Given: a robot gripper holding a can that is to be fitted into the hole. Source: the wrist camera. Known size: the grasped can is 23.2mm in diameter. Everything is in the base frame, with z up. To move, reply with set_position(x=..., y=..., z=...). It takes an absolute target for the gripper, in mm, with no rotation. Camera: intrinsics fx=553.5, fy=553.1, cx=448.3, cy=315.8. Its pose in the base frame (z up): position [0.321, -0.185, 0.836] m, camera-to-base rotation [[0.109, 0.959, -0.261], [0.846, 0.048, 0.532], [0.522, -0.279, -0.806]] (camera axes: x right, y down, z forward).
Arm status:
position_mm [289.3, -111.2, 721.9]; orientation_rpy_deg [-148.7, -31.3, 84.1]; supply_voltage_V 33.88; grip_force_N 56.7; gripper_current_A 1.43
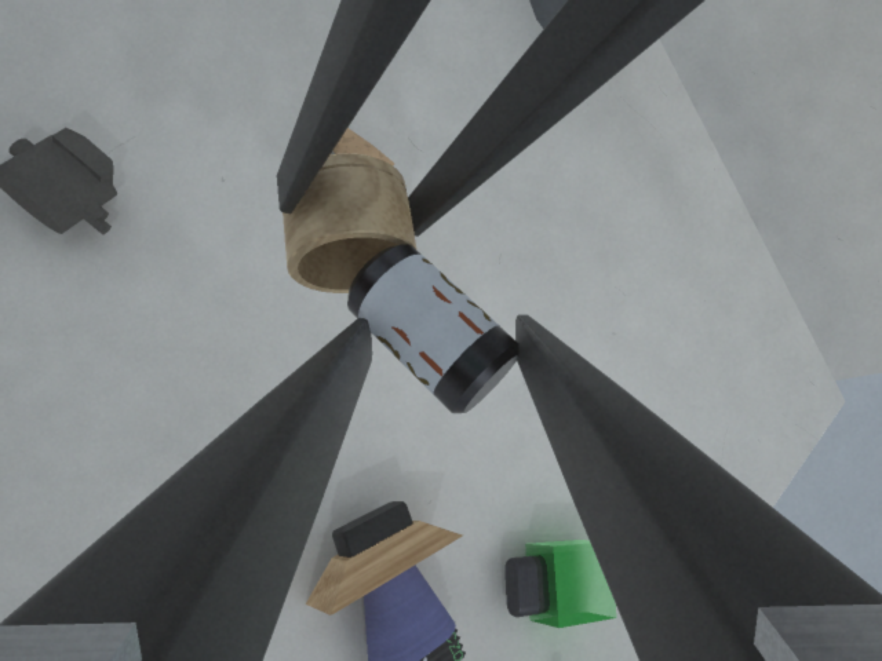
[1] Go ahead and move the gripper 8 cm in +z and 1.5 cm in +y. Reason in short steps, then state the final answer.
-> Now at [289.3, -111.2, 721.9]
Move by [0.0, 15.0, 80.0]
x: 289.3 + 0.0 = 289.3
y: -111.2 + 15.0 = -96.2
z: 721.9 + 80.0 = 801.9
Answer: set_position(x=289.3, y=-96.2, z=801.9)
